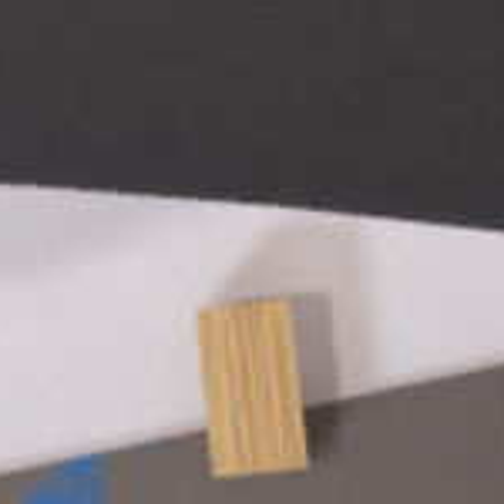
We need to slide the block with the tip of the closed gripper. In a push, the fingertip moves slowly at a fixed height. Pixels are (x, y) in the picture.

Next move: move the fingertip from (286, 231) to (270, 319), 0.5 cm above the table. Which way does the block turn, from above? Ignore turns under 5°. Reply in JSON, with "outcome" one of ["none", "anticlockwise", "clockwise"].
{"outcome": "none"}
